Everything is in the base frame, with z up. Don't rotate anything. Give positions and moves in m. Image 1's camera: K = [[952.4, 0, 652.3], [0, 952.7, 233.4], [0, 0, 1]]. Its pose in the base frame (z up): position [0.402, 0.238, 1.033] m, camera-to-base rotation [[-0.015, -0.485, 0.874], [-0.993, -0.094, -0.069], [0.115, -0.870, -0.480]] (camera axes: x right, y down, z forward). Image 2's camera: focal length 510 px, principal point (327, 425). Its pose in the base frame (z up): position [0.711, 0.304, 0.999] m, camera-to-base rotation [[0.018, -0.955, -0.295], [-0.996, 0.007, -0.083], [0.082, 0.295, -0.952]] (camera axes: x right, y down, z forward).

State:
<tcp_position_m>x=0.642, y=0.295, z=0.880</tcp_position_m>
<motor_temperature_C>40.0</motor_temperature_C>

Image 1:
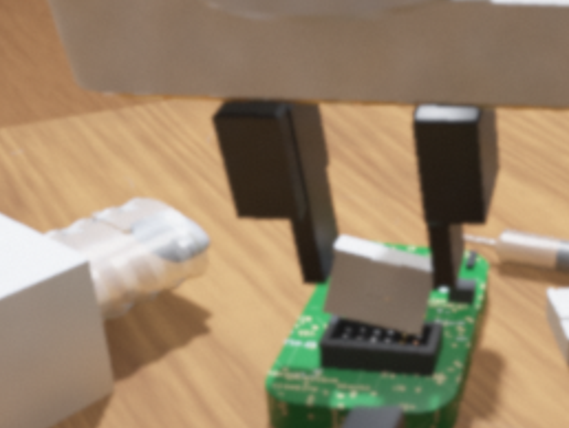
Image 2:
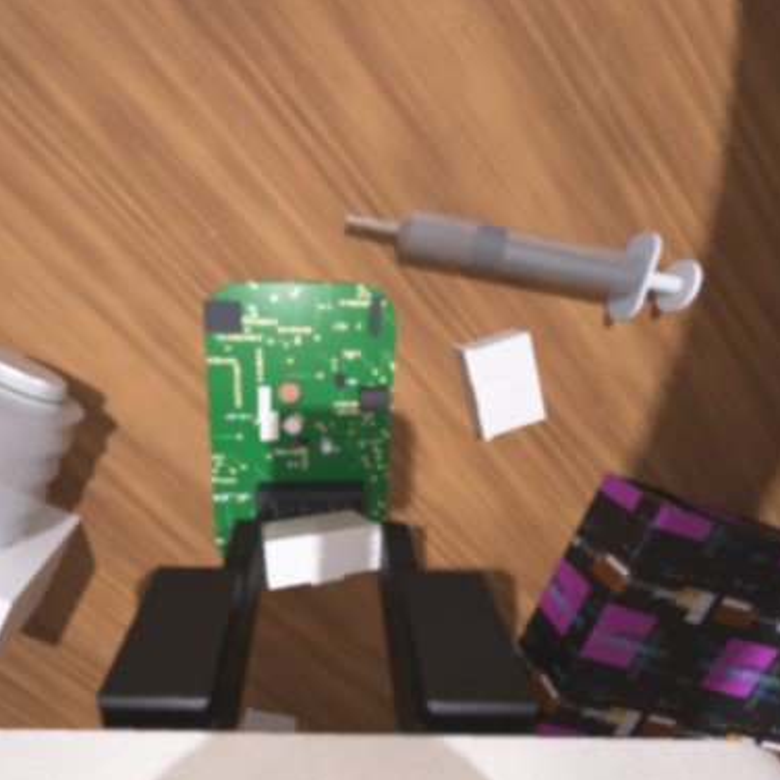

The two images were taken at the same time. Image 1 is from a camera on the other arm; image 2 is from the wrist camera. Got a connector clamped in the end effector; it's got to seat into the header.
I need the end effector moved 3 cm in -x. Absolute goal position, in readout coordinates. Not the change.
x=0.612, y=0.295, z=0.880
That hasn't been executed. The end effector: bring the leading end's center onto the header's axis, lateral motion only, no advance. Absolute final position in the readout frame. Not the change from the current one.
x=0.644, y=0.293, z=0.880
